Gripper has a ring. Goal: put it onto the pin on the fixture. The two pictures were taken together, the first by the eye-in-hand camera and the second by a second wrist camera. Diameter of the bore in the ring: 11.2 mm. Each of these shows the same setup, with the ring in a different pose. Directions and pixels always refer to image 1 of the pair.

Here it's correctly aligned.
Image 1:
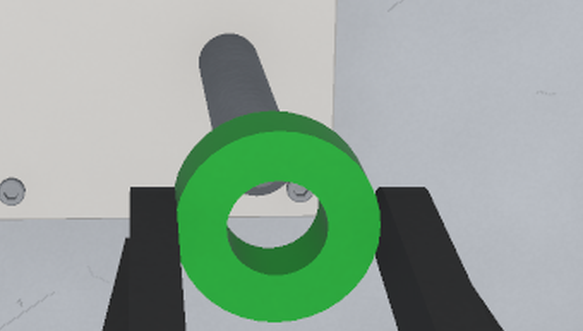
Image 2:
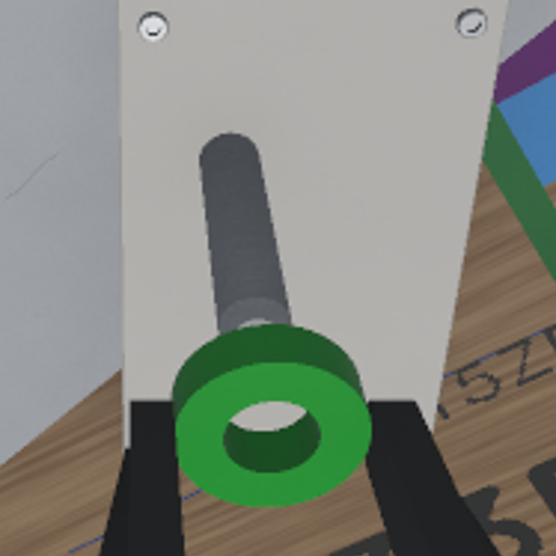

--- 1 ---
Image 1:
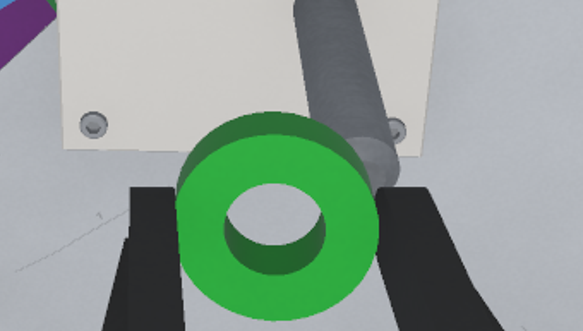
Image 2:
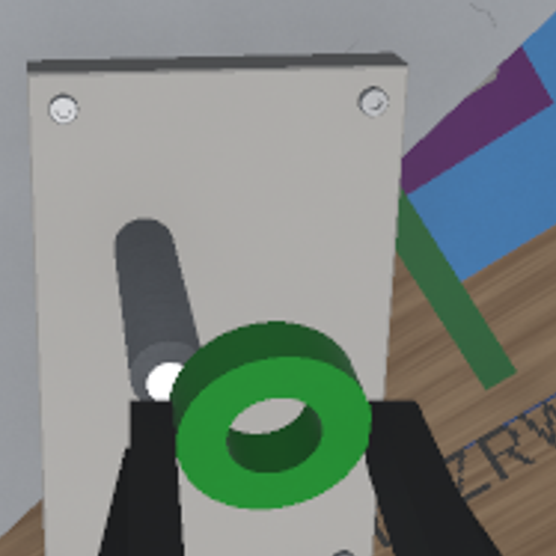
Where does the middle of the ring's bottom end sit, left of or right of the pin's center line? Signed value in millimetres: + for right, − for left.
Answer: -11
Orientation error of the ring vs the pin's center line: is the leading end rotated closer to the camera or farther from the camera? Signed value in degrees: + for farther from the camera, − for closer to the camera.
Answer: 10
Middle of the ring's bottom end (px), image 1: [273, 201]
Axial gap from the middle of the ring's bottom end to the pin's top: 4 mm

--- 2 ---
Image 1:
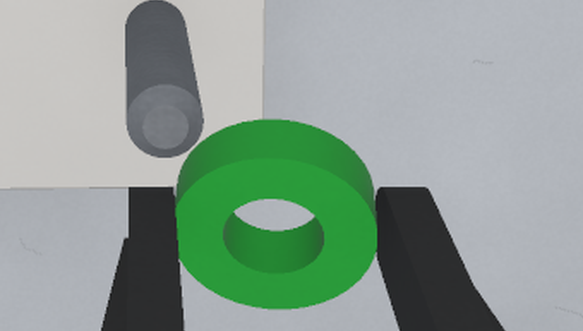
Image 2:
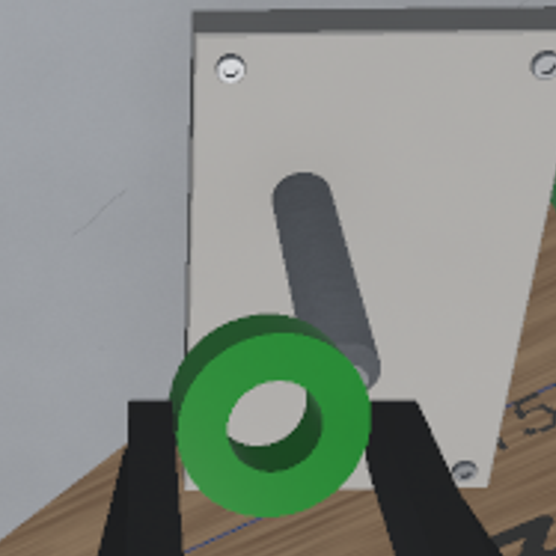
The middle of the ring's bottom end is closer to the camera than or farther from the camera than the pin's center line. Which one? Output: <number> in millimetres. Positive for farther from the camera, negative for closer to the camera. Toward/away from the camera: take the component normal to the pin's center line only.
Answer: 7
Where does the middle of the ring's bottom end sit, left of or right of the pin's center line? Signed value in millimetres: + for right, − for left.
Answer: 11
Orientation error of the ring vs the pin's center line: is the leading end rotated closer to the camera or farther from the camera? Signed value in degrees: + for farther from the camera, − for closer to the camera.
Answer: -17
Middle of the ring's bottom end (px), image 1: [274, 194]
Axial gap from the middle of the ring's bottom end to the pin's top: 9 mm
